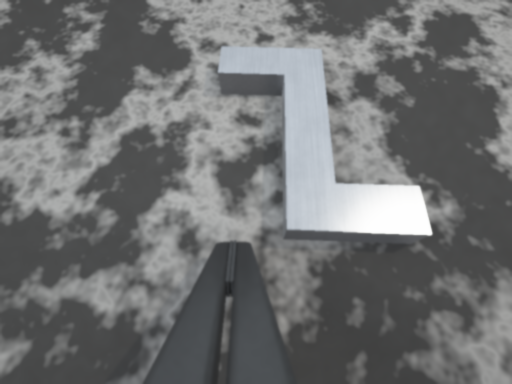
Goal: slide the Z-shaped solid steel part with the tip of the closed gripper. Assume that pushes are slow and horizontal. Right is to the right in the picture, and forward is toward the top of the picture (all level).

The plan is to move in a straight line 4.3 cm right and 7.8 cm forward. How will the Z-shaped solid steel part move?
It slides, and turns counterclockwise by about 20° (seen from above).

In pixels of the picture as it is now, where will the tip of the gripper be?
[307, 122]

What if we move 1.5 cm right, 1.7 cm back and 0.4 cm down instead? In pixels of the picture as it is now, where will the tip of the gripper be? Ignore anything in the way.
[265, 284]

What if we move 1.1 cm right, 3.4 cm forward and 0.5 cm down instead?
[255, 190]

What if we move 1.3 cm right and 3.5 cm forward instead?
[259, 183]

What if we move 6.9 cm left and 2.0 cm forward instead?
[104, 209]
